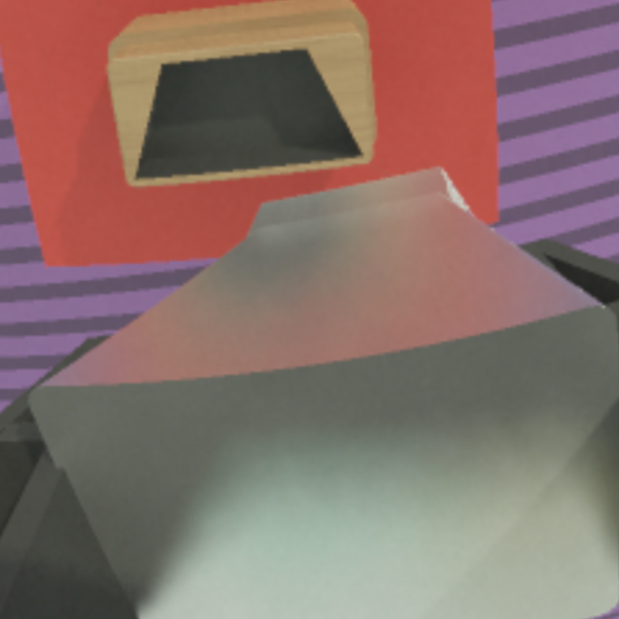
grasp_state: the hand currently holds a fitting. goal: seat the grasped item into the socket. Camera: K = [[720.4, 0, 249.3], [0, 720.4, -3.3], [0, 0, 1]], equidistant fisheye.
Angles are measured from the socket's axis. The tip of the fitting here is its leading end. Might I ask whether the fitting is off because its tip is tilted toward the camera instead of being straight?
No
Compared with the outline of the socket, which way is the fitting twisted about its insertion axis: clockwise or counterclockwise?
It's twisted counterclockwise.
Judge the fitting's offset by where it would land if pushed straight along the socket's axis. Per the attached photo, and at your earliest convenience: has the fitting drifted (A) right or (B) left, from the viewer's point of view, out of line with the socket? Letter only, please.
A
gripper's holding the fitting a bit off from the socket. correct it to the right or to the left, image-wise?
to the left
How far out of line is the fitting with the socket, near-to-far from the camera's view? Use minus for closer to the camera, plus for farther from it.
+5.7 mm
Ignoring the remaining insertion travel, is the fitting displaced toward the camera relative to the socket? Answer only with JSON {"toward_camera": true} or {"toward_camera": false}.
{"toward_camera": false}
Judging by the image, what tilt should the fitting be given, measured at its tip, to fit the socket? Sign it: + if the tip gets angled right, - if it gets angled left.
-8°
